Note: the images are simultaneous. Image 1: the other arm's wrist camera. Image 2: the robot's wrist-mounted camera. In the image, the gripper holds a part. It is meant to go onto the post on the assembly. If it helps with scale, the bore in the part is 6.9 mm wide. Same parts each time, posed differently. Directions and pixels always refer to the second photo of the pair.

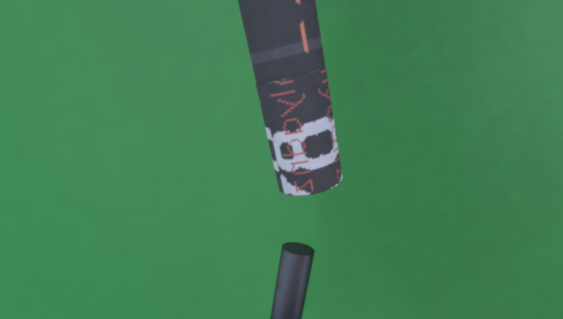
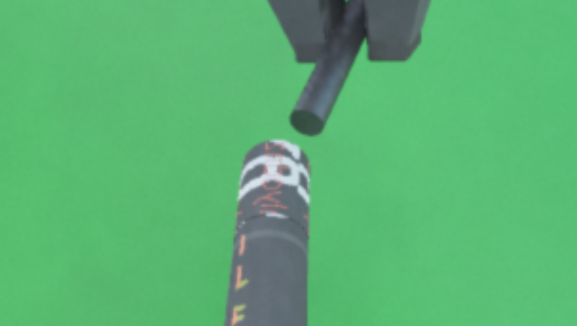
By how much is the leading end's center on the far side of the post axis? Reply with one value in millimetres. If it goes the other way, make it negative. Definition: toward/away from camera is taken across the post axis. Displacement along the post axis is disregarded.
-2.5

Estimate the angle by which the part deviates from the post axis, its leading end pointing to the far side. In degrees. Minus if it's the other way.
16

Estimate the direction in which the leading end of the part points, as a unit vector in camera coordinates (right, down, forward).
[0.11, -0.66, 0.75]

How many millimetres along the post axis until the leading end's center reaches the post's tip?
13.7 mm

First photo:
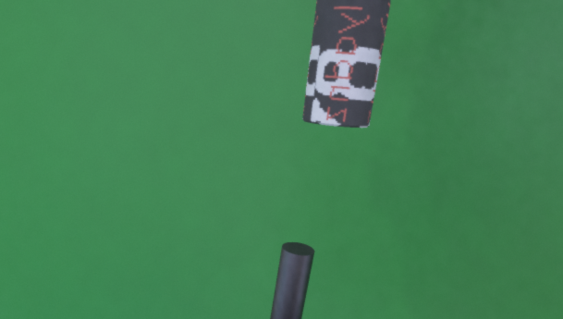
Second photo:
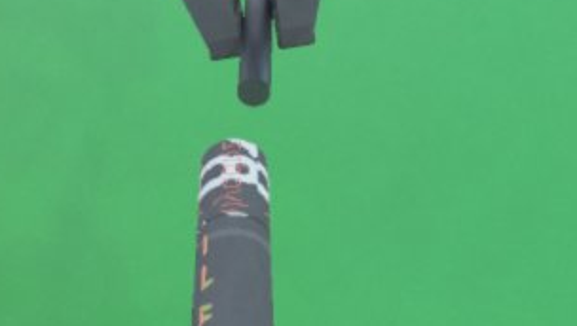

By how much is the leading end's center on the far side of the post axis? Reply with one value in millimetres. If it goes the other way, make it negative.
-0.9

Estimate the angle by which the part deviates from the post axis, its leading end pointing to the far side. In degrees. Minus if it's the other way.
0

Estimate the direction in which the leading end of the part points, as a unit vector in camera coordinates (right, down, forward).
[0.04, -0.66, 0.75]

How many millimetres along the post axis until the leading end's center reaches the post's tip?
24.2 mm
